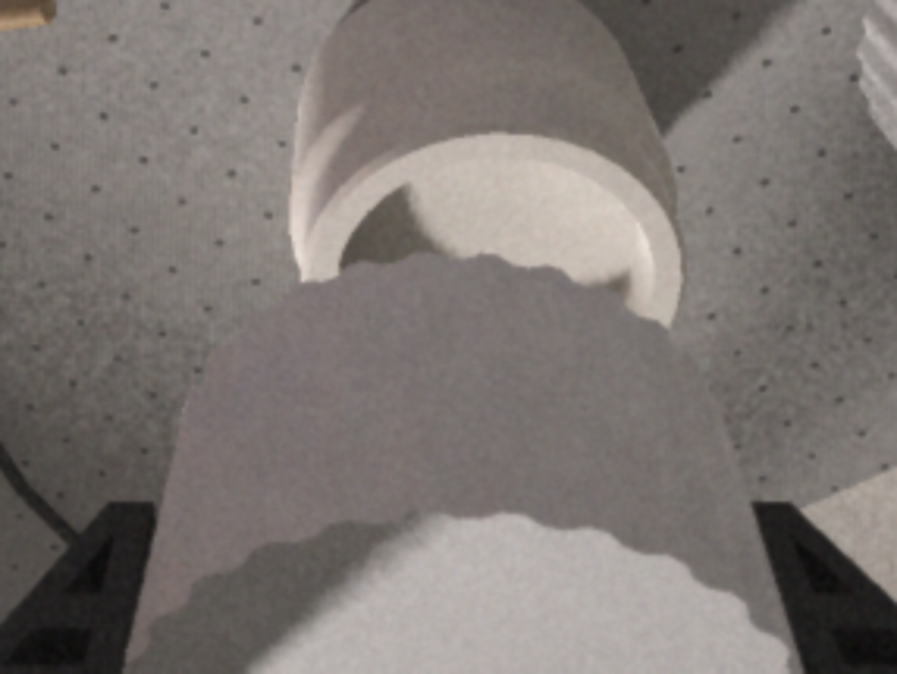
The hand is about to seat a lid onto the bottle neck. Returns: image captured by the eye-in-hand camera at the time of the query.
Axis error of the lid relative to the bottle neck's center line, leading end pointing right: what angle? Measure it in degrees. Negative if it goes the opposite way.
3
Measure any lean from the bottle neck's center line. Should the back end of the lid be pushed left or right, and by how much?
Right, 3°
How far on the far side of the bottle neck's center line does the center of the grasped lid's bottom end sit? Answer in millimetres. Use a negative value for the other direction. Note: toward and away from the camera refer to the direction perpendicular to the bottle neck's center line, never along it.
-5.2
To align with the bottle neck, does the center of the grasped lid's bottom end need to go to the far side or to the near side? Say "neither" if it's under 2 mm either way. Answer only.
far side
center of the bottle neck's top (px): [494, 290]
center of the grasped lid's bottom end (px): [449, 468]
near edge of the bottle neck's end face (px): [476, 135]
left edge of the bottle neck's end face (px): [310, 310]
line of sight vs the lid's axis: 50 deg
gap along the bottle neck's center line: 31.8 mm
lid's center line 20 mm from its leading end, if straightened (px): [466, 655]
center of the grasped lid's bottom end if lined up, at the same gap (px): [527, 495]
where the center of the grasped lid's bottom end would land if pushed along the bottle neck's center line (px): [431, 266]
